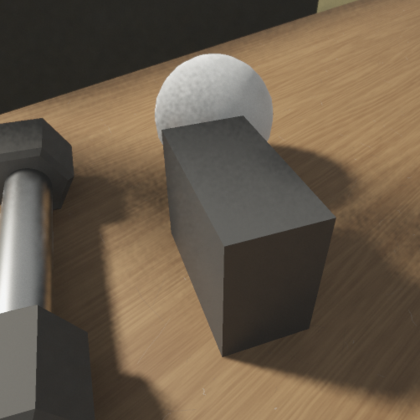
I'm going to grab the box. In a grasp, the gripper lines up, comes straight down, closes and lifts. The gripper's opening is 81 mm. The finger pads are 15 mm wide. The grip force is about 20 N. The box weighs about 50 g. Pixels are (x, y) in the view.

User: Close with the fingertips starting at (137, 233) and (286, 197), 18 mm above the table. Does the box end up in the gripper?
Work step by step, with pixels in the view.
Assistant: Way in: clear.
The fingers overlap it by 45 mm from their tips.
Width at the pads: 39 mm
Once gripped, the pads press on it head-on.
Weight: about 50 g
Center of mass: (233, 226), 26 mm horizontally from the middle of where it's gripped
The pads can hold that.
Answer: Yes
